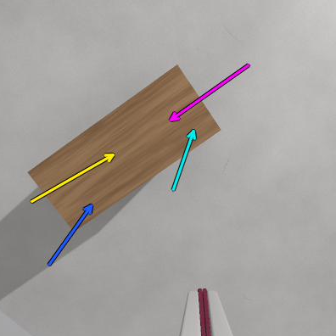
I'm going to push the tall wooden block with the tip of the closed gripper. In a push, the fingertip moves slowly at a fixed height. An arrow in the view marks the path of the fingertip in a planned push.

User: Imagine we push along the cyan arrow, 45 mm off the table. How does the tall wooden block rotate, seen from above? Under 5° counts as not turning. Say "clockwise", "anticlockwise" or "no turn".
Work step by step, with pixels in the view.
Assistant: The push goes from (173, 189) to (193, 131).
In the view, it goes mostly up.
The center of mass is at (133, 144).
The push's line passes right of the center of mass.
Pushing up, right of the center of mass, turns it counterclockwise.
Answer: anticlockwise
